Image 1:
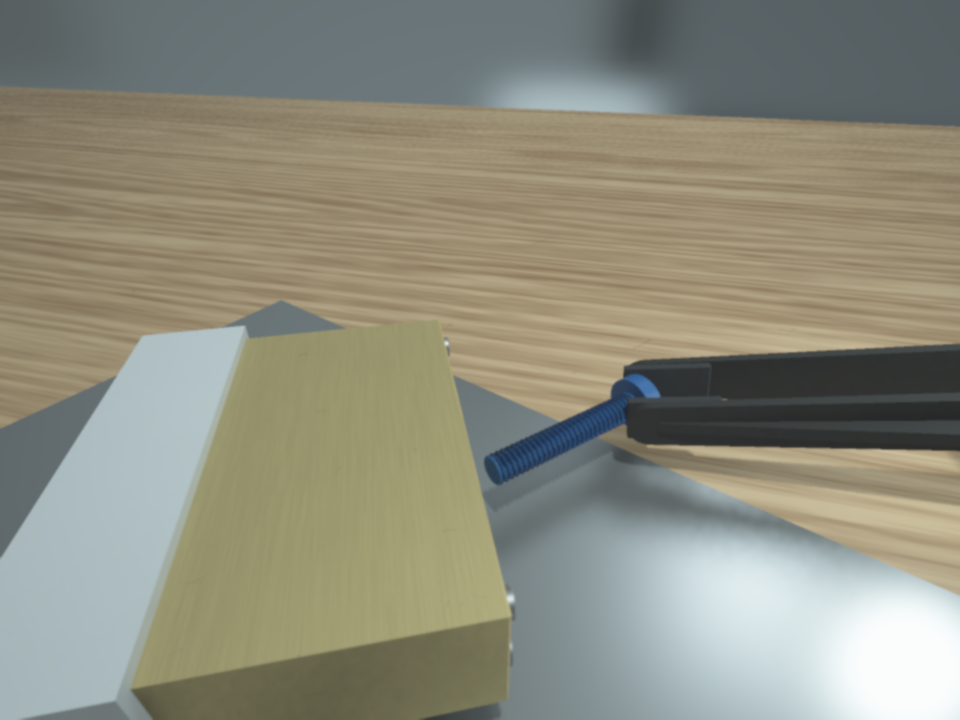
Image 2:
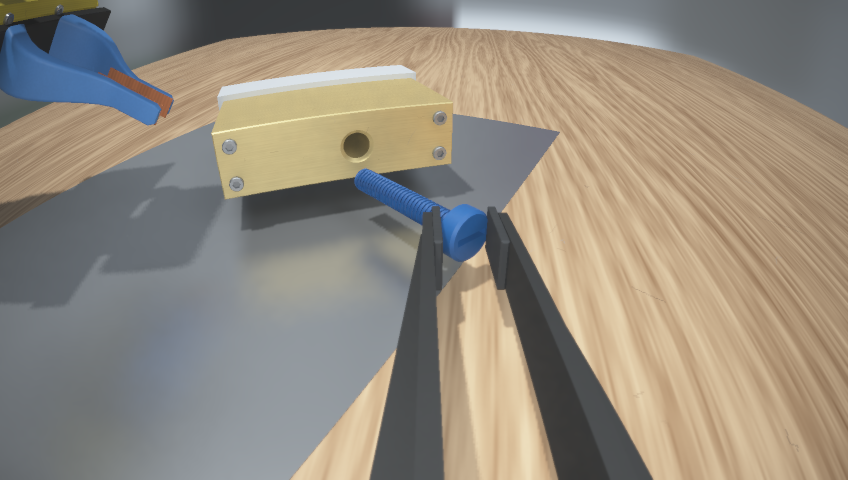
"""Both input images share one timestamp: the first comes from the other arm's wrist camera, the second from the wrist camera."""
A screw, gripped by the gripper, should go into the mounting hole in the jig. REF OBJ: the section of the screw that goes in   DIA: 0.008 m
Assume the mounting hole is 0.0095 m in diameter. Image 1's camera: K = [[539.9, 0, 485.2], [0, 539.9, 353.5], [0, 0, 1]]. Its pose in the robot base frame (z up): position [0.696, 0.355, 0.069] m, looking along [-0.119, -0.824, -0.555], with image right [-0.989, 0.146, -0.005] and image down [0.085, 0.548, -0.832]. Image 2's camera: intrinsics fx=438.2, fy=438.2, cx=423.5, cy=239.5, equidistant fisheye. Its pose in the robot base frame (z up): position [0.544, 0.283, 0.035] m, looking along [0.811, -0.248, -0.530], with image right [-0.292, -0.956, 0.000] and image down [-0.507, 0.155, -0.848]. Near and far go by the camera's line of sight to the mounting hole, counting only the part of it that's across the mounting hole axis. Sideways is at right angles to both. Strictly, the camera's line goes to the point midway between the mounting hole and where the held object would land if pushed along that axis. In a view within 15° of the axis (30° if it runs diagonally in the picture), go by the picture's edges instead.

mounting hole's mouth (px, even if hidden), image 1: (461, 445)
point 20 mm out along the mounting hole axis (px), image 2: (370, 166)
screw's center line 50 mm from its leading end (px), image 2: (468, 235)
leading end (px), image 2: (363, 178)
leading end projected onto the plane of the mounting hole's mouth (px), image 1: (462, 475)
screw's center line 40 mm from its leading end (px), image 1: (614, 412)
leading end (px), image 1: (491, 470)
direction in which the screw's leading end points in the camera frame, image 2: [-0.66, -0.40, 0.64]

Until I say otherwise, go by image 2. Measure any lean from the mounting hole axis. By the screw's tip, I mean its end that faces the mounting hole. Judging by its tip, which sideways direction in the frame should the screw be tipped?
Right

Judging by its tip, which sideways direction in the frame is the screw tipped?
Left
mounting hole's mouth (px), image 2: (357, 146)

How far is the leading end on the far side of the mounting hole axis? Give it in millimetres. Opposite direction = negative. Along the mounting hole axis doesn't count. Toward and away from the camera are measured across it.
8.7

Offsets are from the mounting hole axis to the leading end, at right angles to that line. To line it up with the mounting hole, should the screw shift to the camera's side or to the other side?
the camera's side
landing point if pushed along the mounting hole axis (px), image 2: (359, 171)
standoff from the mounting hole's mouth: 7.1 mm

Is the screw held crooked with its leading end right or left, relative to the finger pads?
left
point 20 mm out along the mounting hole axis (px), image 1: (545, 434)

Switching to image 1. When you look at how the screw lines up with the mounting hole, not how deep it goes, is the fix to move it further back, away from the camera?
No

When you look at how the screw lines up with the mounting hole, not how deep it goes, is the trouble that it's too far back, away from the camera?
Yes

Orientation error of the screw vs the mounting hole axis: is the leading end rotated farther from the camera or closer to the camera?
closer

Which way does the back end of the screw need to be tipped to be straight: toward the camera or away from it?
The back end needs to be tipped toward the camera.
